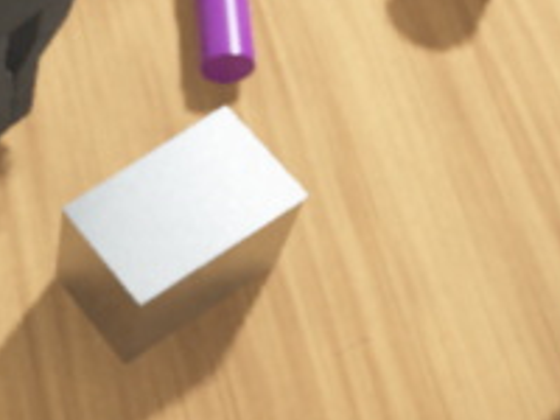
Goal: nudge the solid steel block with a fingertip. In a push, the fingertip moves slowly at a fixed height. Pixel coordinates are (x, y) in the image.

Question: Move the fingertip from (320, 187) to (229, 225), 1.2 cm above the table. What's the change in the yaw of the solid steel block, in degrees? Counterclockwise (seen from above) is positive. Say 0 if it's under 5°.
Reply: 0
